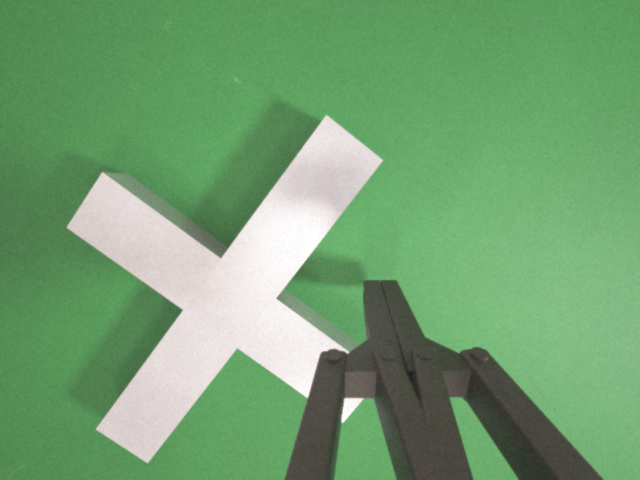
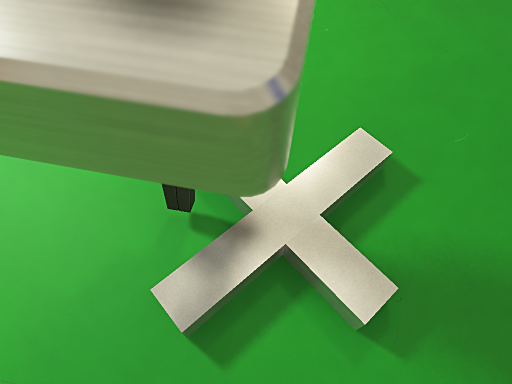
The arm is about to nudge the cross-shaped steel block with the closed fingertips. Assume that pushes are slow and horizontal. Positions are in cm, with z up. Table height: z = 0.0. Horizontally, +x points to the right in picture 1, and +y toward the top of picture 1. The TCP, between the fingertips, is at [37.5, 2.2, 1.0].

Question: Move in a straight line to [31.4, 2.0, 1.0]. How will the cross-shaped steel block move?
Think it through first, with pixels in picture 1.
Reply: The push goes from [379, 290] to [231, 294].
In picture 1, it goes mostly left.
The center of mass is at [234, 297].
The push's line passes through the center of mass.
Pushing left, through the center of mass, slides it with almost no turn.
Answer: It slides along with almost no turn.
